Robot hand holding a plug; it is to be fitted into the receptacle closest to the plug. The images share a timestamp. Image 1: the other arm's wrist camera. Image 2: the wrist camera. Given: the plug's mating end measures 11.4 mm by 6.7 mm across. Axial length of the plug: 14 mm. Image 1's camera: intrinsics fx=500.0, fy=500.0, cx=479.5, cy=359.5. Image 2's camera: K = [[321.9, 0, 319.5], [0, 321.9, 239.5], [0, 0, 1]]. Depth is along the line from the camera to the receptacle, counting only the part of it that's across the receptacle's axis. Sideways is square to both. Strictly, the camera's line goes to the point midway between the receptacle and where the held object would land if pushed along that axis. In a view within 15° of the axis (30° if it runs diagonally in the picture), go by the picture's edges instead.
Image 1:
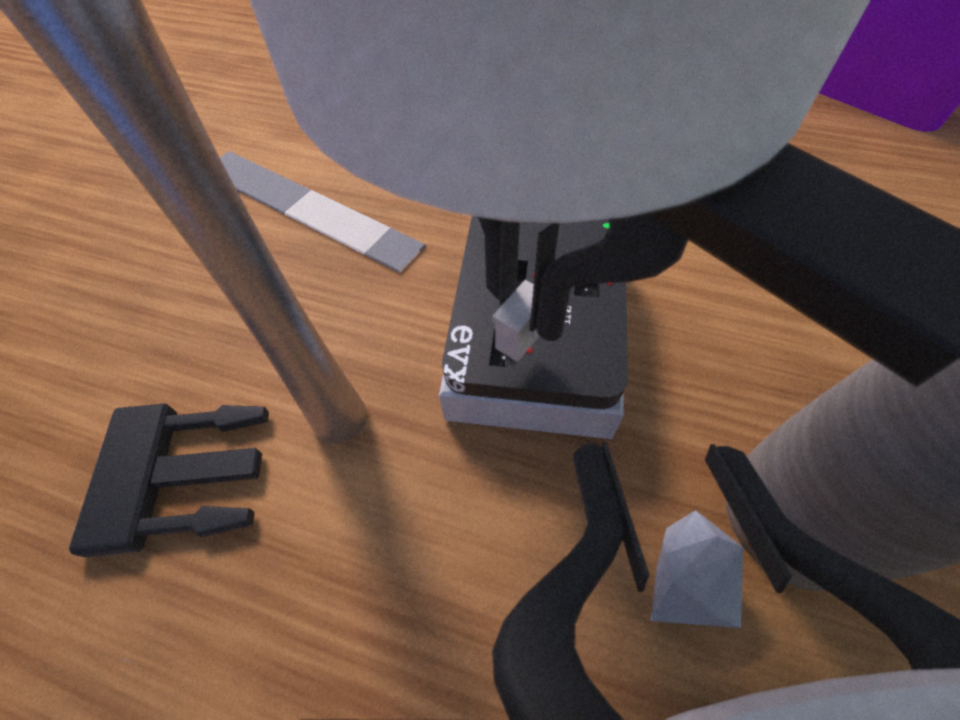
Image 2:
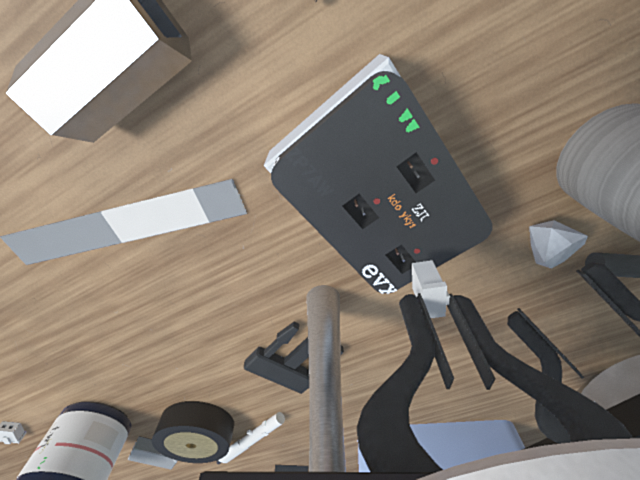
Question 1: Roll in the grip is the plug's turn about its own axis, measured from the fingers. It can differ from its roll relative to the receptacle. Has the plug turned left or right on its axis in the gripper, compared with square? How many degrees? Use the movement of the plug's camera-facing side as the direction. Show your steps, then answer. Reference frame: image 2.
Across its leading end, its midline runs from [412, 275] to [431, 272]
Square in the fingers, that would run from [412, 274] to [431, 274]
So it's rolled about 12° left
Answer: left, 12 degrees

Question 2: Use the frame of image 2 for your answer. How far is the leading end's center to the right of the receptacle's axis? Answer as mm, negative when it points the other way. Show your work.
Leading end at [421, 274], receptacle at [401, 259]
Gap along the axis ≈ 8.9 mm
Pushed straight in, it lands at [415, 259]
Its miss has a component of 12.8 px right
Scale that way ≈ 2.78 px/mm
Offset = 12.8 / 2.78 = 4.6 mm
Answer: 4.6

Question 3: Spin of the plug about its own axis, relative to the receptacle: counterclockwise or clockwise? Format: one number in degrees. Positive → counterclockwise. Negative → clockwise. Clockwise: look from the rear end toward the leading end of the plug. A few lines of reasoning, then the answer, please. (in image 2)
Across its leading end, its midline runs from [412, 275] to [431, 272]
Matched to the receptacle, that would run from [413, 279] to [430, 269]
So it's rolled about 29° clockwise
Answer: -29
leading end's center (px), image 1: [519, 339]
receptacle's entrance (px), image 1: [504, 348]
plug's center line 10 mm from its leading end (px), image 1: [521, 315]
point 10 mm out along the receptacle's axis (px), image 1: [505, 326]
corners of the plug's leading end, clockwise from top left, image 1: [521, 318], [543, 331], [517, 362], [495, 348]
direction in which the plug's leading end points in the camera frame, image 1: [0.03, 0.52, 0.85]
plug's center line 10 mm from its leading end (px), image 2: [430, 294]
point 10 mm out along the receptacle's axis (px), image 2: [408, 277]
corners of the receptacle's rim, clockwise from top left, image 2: [384, 254], [401, 244], [418, 264], [401, 274]
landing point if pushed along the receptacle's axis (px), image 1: [518, 358]

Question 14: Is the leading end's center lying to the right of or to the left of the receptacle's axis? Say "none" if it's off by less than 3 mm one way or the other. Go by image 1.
right

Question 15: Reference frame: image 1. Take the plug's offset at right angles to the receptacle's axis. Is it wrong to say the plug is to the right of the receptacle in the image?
No

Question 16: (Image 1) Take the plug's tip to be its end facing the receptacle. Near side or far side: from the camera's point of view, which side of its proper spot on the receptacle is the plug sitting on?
Near side

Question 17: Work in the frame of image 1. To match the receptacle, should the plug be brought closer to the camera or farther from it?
Farther
